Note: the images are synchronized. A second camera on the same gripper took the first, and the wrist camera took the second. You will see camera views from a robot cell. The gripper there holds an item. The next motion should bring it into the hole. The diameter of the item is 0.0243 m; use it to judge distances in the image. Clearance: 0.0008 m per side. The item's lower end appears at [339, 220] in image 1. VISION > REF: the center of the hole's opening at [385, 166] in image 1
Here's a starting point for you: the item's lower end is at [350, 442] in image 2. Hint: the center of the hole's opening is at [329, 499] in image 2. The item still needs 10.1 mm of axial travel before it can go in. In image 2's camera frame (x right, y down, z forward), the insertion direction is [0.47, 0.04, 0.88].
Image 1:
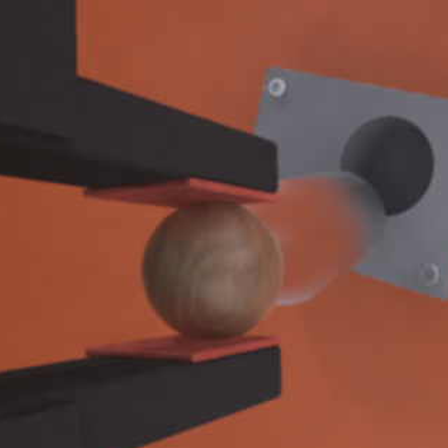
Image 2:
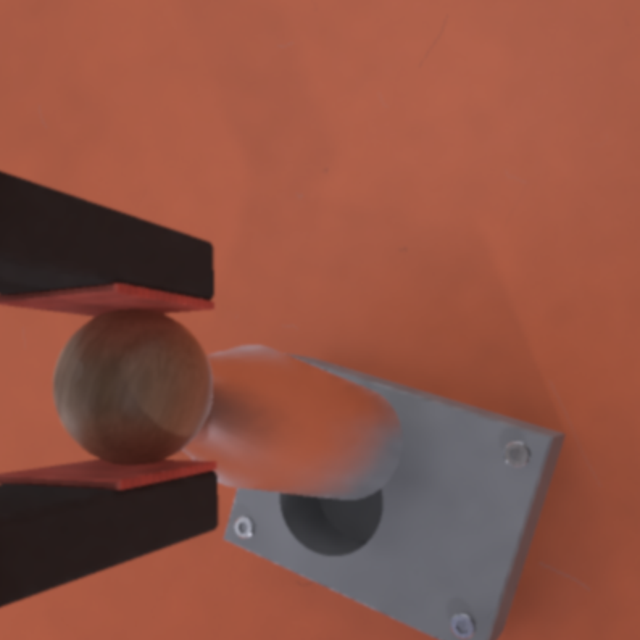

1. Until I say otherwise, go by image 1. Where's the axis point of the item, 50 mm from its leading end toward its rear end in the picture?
[255, 253]
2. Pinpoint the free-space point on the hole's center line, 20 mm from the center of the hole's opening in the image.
[356, 157]
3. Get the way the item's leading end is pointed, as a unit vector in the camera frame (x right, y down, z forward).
[0.32, -0.18, 0.93]
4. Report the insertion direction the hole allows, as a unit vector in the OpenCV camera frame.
[0.42, -0.04, 0.91]
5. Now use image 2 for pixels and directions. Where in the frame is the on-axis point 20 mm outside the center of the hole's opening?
[291, 509]
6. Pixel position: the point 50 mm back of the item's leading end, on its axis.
[204, 404]
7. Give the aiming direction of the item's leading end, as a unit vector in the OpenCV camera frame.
[0.55, 0.19, 0.82]
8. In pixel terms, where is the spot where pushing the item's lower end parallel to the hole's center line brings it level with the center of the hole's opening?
[366, 441]
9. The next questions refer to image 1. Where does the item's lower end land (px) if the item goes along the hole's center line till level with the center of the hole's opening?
[354, 220]
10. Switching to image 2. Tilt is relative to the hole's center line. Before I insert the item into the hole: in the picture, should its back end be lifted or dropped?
Dropped
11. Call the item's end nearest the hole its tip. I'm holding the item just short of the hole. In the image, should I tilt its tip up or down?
Up
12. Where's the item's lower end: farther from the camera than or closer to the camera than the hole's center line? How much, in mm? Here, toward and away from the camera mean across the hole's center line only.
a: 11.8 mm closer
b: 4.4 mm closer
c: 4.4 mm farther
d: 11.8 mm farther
a
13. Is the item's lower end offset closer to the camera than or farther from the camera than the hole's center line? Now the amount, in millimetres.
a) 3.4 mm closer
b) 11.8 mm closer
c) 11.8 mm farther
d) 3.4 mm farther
b
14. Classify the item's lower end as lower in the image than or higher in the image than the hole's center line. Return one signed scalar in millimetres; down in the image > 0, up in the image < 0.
-11.4
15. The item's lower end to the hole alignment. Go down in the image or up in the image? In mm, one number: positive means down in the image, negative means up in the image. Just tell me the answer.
11.4
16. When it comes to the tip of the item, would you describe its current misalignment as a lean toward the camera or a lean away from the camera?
Toward
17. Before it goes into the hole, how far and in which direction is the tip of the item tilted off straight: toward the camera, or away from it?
4° toward the camera
